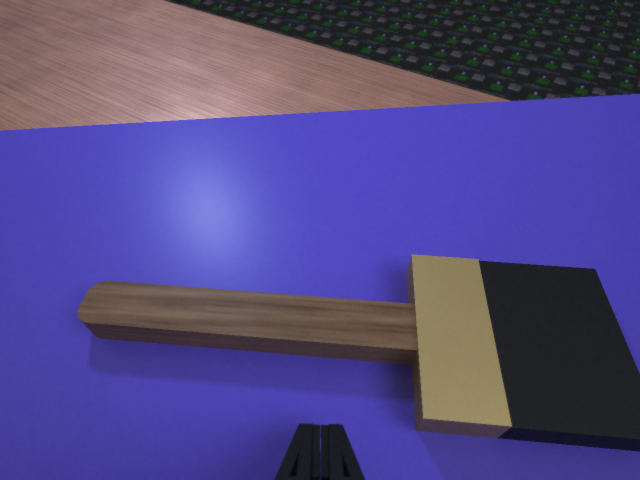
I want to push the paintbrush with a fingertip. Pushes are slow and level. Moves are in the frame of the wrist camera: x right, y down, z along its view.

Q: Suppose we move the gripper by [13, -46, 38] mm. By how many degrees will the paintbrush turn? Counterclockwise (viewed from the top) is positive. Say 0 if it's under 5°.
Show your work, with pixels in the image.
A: The push goes from [320, 444] to [352, 278].
In the image, it goes mostly up.
The center of mass is at [415, 334].
The push's line passes left of the center of mass.
Pushing up, left of the center of mass, turns it clockwise.
Answer: -24
